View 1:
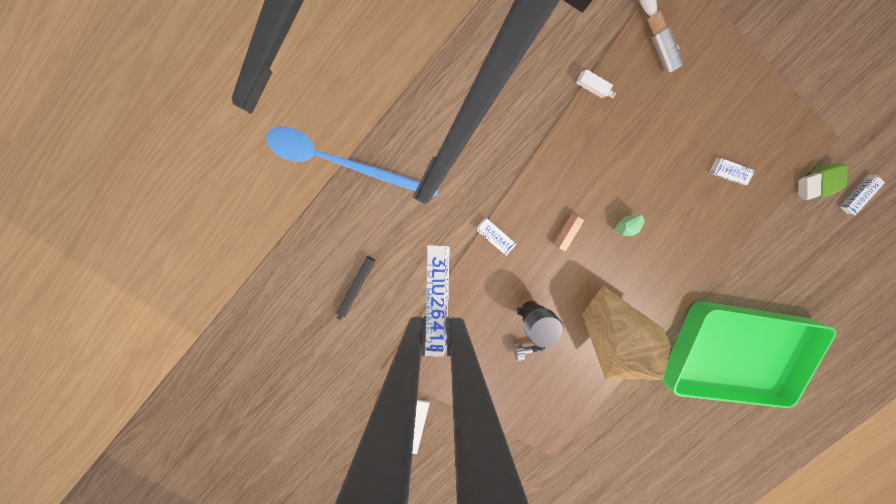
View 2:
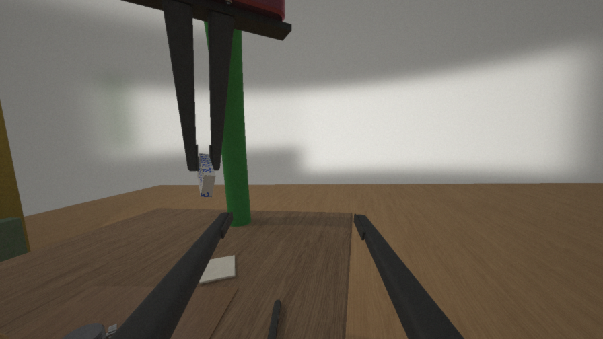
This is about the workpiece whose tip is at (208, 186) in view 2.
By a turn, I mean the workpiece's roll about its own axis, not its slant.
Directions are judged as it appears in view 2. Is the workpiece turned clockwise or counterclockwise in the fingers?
clockwise
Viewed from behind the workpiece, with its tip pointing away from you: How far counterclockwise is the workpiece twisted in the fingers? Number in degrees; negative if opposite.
+7
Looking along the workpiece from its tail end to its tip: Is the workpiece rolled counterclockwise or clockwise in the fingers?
counterclockwise
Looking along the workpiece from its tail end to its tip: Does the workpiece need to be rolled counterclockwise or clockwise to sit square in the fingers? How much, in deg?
clockwise, 7°
